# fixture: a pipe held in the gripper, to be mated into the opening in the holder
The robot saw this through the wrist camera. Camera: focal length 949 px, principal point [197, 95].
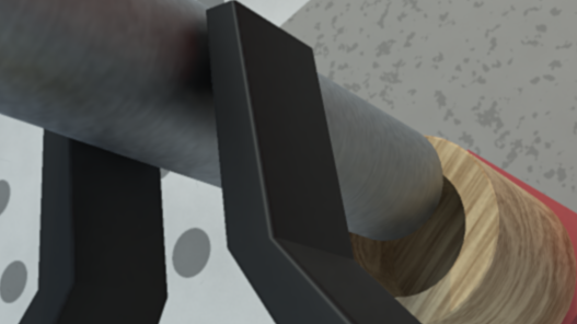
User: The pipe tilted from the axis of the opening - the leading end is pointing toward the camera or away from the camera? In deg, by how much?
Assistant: Away, 8°

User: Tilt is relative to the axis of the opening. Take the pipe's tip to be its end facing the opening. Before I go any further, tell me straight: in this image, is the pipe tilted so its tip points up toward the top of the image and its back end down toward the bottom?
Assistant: Yes

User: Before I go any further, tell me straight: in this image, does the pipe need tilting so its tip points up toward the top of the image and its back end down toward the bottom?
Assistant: No

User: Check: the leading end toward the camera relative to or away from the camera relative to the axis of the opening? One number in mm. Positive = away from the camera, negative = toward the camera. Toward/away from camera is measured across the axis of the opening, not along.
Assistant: +5

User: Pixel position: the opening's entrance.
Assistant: [402, 229]

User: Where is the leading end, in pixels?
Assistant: [386, 181]

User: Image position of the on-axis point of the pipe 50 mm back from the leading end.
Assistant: [243, 115]

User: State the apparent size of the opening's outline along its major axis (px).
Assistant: 136 px

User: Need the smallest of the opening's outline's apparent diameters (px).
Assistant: 117 px

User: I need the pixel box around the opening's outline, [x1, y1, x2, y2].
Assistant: [344, 164, 465, 297]

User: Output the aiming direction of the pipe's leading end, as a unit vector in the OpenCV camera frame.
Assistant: [0.57, 0.26, 0.78]

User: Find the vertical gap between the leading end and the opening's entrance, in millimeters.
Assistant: 4 mm

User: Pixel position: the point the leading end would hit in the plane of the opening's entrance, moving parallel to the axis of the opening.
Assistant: [397, 187]
